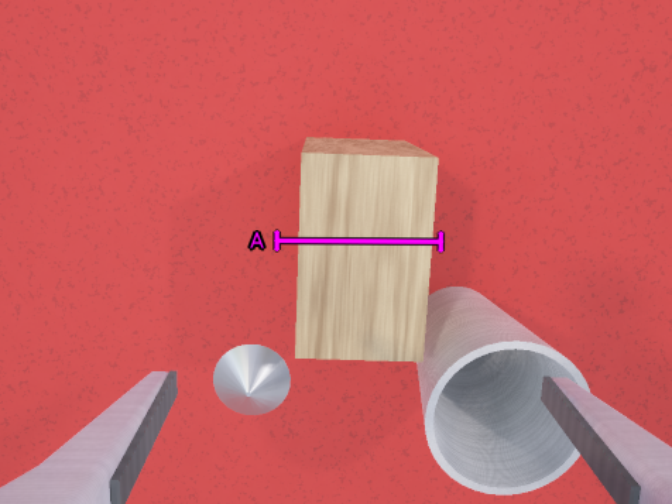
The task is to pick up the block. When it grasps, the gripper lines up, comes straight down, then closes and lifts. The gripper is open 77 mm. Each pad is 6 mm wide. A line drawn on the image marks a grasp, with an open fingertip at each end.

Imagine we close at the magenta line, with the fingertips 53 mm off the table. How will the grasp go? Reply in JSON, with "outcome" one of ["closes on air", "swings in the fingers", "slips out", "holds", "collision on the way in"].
{"outcome": "holds"}
